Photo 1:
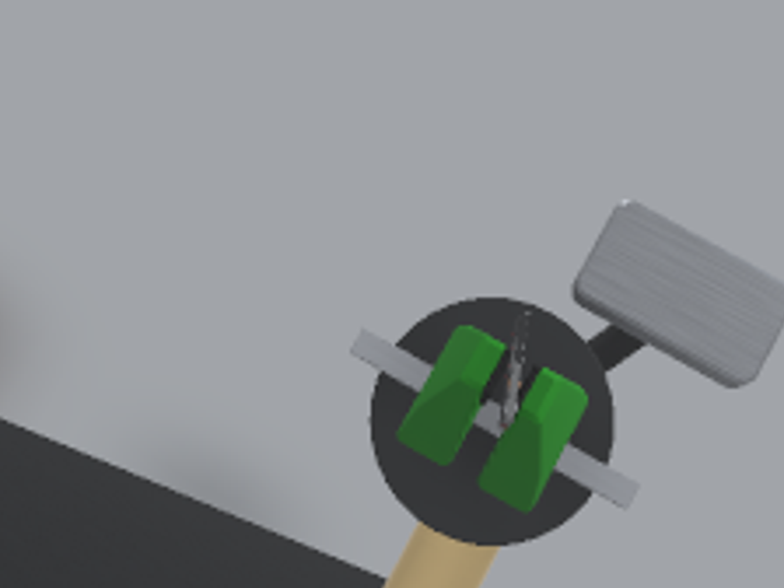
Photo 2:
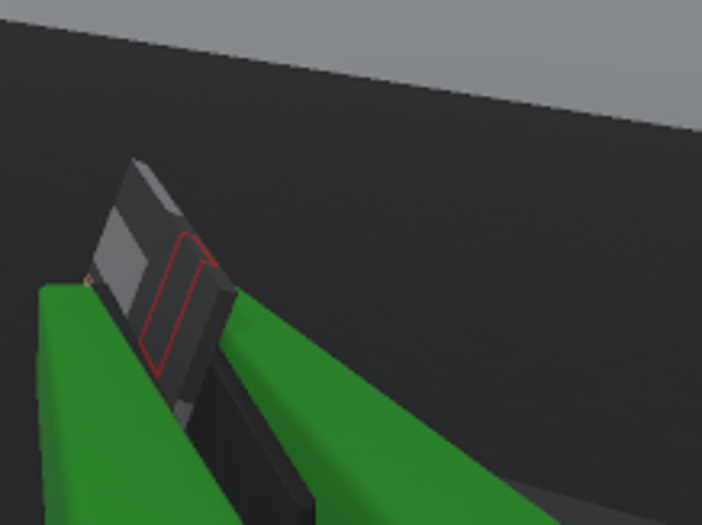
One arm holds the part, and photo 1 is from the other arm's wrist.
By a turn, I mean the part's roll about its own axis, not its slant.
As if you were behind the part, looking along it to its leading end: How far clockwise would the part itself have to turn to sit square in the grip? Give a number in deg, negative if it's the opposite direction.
-20
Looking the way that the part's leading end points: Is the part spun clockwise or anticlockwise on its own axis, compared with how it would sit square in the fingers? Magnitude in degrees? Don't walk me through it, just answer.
clockwise, 20 deg
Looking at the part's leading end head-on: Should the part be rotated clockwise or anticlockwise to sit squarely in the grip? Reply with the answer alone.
clockwise
